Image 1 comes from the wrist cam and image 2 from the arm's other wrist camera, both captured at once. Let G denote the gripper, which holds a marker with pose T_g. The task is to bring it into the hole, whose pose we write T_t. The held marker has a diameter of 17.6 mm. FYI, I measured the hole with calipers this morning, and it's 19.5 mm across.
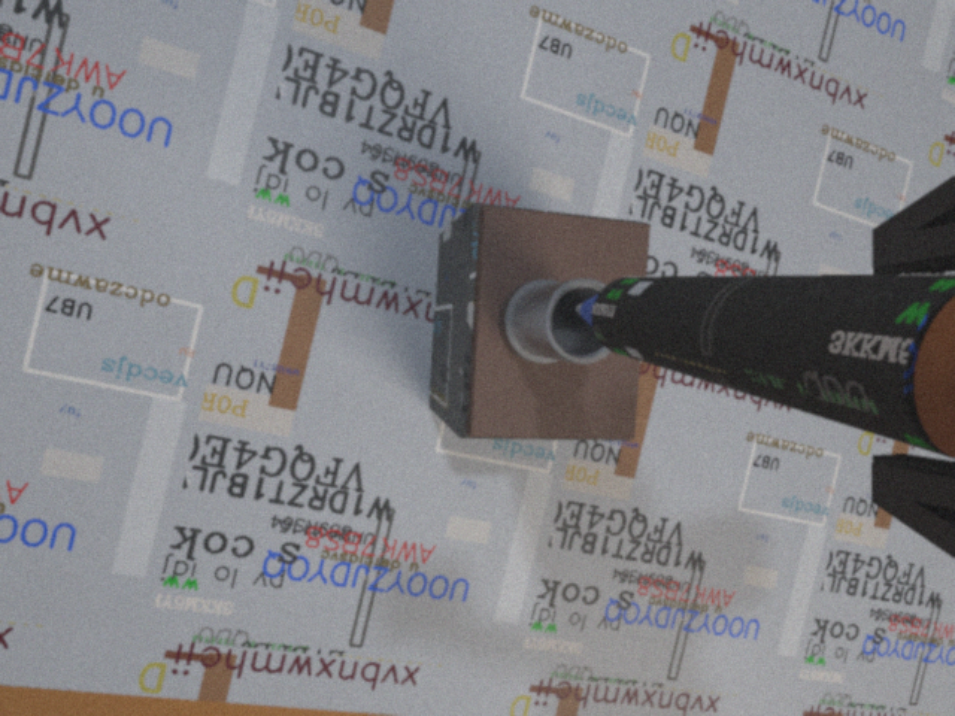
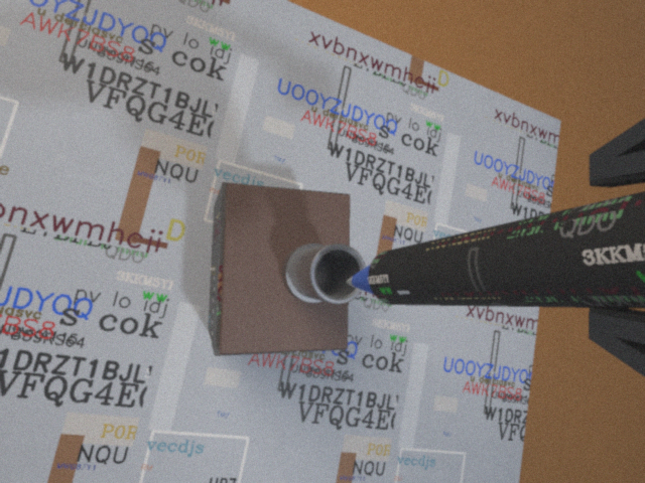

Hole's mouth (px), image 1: (585, 321)
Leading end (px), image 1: (578, 308)
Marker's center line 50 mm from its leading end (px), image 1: (669, 322)
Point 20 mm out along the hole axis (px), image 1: (618, 320)
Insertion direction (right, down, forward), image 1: [-0.23, -0.06, 0.97]
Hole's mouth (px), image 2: (339, 273)
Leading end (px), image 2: (348, 281)
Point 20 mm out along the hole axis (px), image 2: (360, 274)
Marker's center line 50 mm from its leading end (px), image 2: (427, 273)
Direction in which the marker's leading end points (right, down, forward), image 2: [-0.38, 0.14, 0.91]
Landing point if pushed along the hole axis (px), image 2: (346, 281)
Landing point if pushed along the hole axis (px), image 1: (575, 308)
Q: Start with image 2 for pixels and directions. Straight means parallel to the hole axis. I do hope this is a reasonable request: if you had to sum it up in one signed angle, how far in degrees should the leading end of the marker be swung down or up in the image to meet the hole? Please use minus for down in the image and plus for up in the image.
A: +4.7°
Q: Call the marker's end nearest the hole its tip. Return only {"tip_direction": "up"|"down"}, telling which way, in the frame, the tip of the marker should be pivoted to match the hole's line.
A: {"tip_direction": "up"}
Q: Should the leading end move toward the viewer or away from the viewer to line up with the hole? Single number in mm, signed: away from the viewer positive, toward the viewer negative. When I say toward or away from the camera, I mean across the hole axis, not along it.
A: -3
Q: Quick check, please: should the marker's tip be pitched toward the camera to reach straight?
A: No
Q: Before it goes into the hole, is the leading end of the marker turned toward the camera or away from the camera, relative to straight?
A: toward
